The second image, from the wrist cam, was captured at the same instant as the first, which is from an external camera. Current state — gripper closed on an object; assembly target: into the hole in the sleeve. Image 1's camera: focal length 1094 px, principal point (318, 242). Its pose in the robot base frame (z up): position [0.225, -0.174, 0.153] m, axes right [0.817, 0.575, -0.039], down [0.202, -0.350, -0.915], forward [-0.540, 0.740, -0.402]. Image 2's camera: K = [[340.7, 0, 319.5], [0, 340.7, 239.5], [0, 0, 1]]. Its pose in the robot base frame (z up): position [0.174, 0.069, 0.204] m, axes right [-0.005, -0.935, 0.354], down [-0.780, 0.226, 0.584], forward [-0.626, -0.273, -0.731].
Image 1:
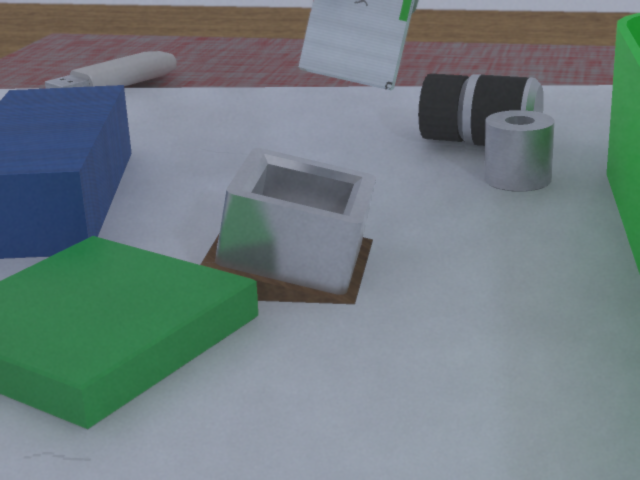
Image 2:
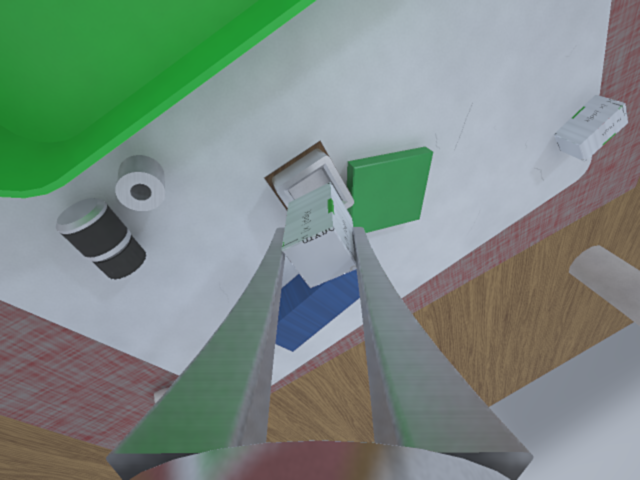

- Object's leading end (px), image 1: (347, 80)
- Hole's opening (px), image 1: (304, 183)
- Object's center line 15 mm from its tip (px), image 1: (362, 14)
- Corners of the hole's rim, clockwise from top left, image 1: (269, 157), (355, 177), (343, 211), (250, 189)
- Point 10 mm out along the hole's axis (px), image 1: (312, 143)
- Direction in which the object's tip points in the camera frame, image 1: [-0.22, 0.96, 0.15]
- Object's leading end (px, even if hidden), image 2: (320, 210)
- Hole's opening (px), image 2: (316, 196)
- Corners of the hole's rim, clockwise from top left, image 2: (288, 191), (324, 167), (343, 201), (309, 223)
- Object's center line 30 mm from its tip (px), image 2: (320, 250)
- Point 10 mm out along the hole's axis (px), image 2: (321, 203)
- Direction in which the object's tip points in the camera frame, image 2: [0.00, -0.57, 0.82]
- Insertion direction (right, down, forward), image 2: [-0.25, -0.43, 0.87]
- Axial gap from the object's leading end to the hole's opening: 25.7 mm
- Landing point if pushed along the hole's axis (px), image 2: (307, 192)
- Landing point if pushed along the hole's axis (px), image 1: (326, 184)
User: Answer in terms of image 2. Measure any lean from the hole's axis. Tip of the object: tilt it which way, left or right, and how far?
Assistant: 14° to the left
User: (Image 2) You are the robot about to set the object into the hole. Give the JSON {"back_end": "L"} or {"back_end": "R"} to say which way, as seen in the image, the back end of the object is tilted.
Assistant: {"back_end": "L"}
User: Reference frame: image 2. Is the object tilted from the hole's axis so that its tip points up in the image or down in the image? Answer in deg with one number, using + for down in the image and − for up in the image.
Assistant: -8
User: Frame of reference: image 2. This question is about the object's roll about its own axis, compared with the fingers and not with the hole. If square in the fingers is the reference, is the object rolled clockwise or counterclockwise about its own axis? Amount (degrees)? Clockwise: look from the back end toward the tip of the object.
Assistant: Counterclockwise, 29°
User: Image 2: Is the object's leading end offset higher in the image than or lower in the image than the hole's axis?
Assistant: Higher
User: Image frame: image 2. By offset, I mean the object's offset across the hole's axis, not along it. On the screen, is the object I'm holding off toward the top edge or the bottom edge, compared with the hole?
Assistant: top
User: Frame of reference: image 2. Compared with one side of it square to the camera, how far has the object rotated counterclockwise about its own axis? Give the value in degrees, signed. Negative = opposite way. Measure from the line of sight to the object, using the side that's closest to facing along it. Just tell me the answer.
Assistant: 29
